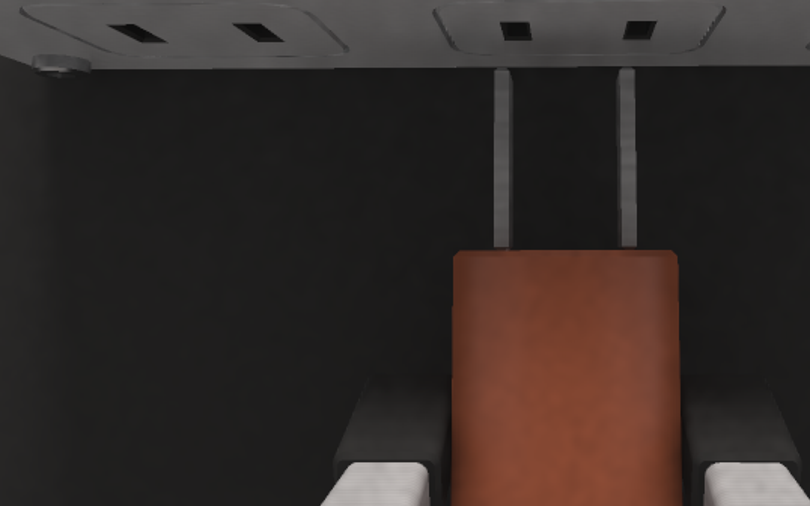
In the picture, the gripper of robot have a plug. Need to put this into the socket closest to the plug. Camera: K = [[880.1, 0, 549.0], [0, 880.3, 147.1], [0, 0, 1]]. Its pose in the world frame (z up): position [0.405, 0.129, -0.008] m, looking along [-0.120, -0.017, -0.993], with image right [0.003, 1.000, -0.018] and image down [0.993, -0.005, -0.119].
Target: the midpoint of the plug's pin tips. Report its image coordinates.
(564, 72)
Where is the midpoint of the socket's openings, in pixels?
(577, 31)
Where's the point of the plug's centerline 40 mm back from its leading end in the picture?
(566, 467)
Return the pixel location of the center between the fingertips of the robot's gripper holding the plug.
(565, 404)
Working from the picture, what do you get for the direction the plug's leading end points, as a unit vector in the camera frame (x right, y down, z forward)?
[0.00, -0.99, 0.12]
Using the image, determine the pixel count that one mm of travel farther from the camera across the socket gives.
2.4
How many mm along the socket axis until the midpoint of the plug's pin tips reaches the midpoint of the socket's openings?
4.0 mm
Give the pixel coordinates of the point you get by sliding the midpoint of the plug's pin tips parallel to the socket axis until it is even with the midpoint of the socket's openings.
(564, 35)
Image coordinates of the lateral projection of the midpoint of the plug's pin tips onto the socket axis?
(578, 69)
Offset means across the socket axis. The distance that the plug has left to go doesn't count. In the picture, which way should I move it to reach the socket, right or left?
right
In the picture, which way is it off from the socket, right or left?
left
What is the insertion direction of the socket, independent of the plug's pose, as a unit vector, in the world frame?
[-1.00, 0.00, 0.00]
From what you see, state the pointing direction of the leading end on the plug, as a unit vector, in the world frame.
[-1.00, 0.00, 0.00]
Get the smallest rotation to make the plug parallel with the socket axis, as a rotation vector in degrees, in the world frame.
[0, 0, 0]
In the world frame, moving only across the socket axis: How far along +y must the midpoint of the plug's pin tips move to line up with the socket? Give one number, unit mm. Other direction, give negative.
+1.4
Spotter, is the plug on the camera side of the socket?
No
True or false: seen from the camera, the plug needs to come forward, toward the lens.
True
